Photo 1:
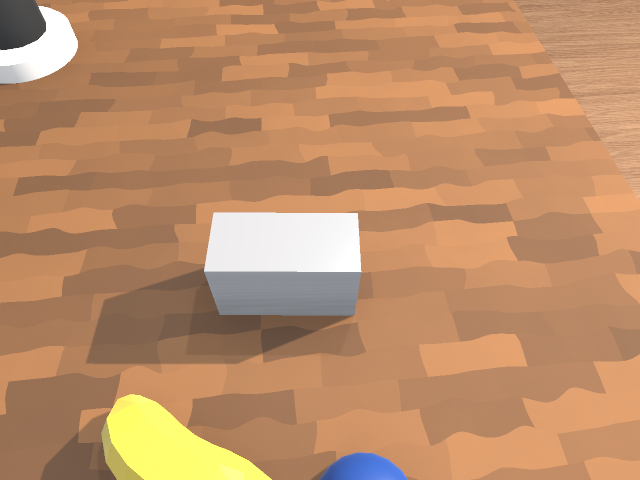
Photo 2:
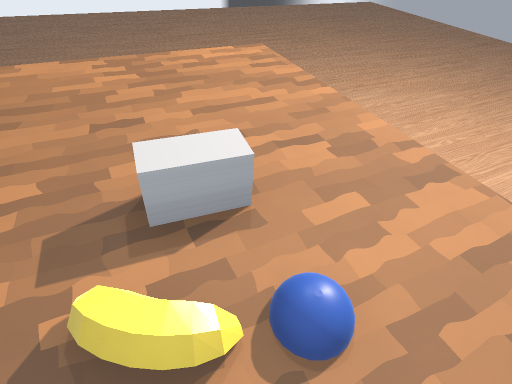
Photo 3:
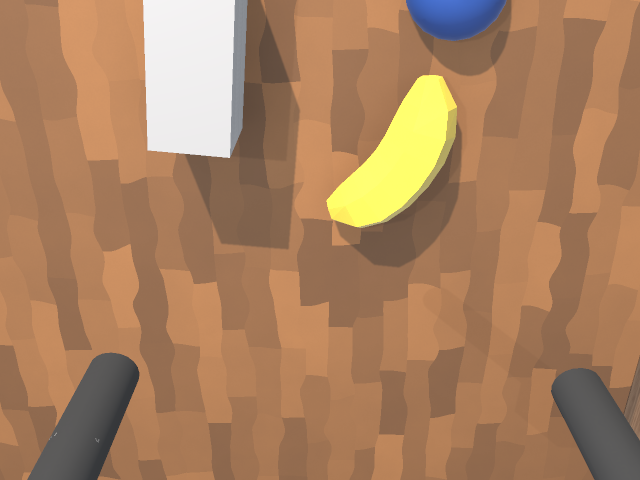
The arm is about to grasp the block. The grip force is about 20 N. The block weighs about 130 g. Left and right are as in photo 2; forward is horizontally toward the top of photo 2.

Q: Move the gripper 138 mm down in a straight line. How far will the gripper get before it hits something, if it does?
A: All the way
